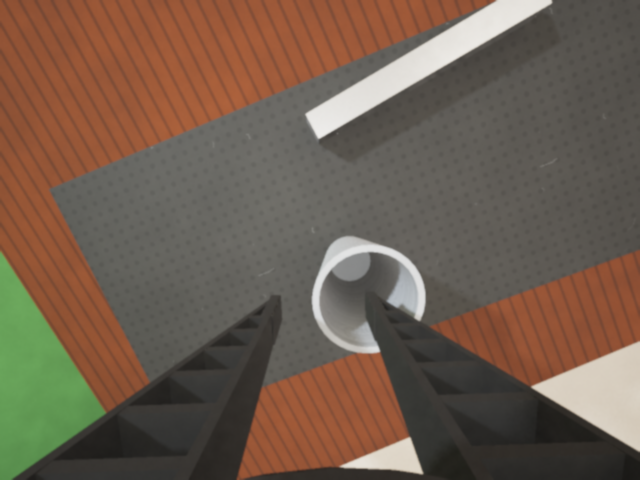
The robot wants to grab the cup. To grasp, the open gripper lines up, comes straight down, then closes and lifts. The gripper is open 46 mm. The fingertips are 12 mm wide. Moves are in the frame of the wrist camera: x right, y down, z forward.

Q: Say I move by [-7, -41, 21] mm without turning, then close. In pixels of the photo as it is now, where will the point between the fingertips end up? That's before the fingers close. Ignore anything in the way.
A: [312, 232]

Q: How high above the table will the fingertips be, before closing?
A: 76 mm

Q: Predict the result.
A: A finger hits the cup on the way in.

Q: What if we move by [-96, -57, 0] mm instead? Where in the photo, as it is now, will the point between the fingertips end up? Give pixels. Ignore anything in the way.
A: [148, 203]

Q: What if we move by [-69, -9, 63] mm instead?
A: [232, 275]

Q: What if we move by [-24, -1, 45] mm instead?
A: [289, 289]

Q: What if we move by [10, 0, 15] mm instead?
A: [339, 300]
